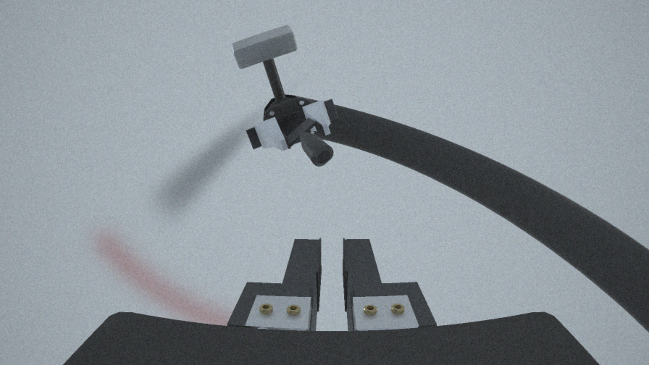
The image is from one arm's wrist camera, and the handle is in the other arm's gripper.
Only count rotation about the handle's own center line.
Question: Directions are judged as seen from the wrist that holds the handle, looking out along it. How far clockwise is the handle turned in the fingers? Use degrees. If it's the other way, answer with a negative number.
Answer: +22
